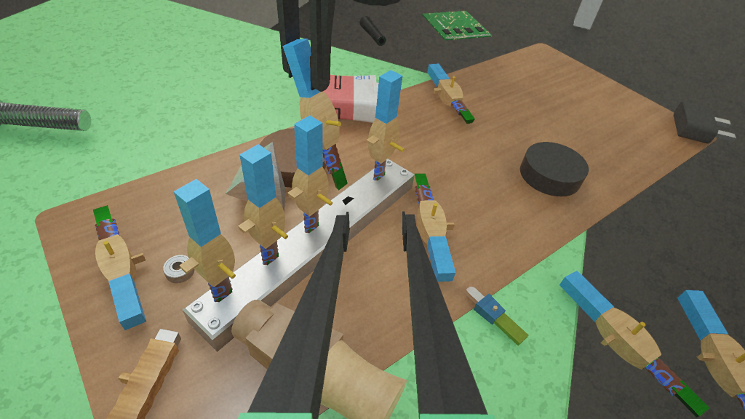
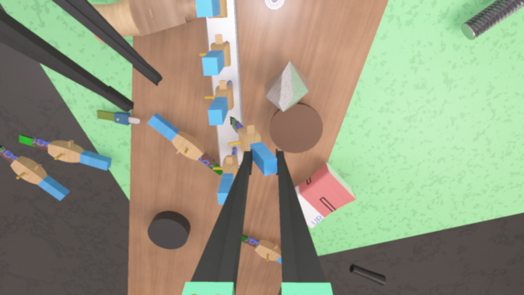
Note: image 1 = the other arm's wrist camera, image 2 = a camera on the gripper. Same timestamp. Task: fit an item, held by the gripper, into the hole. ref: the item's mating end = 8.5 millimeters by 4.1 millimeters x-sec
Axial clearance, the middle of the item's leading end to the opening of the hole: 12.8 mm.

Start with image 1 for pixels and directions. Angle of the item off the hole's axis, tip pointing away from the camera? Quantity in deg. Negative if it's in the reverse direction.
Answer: -13

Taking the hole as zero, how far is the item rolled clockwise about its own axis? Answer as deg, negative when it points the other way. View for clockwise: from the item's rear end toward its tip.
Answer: 0

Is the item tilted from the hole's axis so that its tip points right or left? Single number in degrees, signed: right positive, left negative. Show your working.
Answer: Tip at (340, 186)
50 mm back along its center line: (317, 112)
If it were straight, that would be at (343, 120)
The difference has a component of 27.0 px left
At about 1.82 px/mm, that's 27.0 / 1.82 = 14.8 mm
Its rear end leans asin(14.8 / 50) = 17° that way, so its tip points right
Answer: 17
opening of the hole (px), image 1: (347, 200)
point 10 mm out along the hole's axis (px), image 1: (348, 188)
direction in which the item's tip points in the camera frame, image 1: [0.23, 0.81, 0.54]
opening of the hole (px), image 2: (232, 120)
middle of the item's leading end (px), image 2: (233, 122)
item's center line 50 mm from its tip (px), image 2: (251, 143)
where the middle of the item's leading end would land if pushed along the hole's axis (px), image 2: (235, 116)
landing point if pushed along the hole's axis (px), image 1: (340, 200)

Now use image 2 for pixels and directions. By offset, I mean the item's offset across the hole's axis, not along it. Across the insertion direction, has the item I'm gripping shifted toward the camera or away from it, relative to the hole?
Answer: It has shifted toward the camera.

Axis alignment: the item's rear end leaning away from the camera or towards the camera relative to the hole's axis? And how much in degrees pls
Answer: towards, 9 deg

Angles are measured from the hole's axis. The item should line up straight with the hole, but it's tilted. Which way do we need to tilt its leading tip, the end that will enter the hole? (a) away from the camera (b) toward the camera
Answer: b
